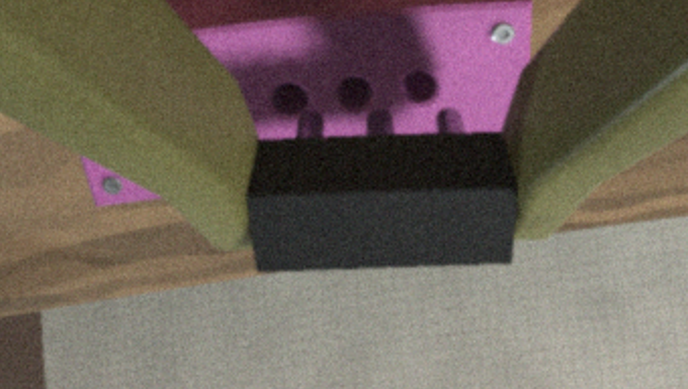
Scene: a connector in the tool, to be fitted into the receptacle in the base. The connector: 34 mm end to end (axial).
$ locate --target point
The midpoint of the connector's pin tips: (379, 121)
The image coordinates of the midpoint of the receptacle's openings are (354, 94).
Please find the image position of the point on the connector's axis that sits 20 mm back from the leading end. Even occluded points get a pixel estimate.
(381, 178)

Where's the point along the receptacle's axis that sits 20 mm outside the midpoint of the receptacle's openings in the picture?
(359, 149)

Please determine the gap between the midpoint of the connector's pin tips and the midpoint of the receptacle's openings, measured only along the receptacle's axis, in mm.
10.4

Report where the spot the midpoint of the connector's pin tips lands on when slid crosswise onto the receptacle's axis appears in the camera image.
(356, 121)

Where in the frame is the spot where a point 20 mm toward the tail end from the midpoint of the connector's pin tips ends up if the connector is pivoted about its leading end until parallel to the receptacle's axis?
(388, 183)

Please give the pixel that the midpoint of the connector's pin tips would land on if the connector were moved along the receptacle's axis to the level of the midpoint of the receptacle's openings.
(376, 94)

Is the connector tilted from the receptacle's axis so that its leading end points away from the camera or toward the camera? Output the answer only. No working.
Away

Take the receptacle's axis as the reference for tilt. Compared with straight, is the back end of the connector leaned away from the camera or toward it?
Toward the camera

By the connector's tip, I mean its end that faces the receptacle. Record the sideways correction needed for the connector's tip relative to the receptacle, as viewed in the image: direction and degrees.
Left, 3°

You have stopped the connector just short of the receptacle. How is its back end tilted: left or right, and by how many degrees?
Left, 3°

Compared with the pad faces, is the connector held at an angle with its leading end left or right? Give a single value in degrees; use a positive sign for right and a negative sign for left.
0

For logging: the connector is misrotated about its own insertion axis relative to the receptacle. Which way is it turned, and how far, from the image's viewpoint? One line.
clockwise 2 degrees

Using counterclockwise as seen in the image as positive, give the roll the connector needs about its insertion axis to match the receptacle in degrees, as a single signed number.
2

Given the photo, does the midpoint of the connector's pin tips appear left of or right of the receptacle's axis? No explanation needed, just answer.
Right

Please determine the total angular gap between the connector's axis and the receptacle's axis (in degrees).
4
